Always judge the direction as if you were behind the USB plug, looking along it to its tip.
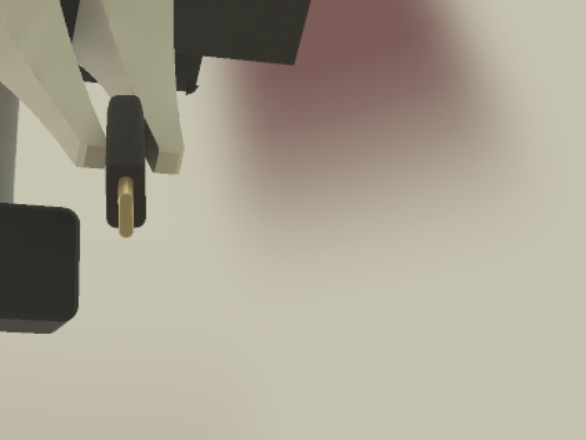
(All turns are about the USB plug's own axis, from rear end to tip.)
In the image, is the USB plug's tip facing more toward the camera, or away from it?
toward
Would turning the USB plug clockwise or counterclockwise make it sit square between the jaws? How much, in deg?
11 degrees counterclockwise
